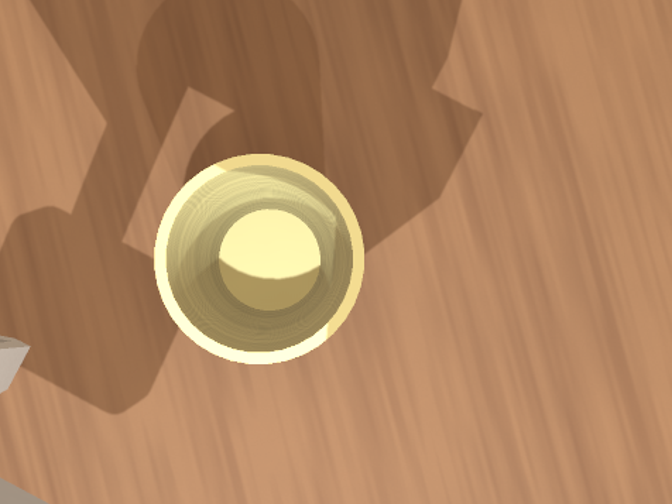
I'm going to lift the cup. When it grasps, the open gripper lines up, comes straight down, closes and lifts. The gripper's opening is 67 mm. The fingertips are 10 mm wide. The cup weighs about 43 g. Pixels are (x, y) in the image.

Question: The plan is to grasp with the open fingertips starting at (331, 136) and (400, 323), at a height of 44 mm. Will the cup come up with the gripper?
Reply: No
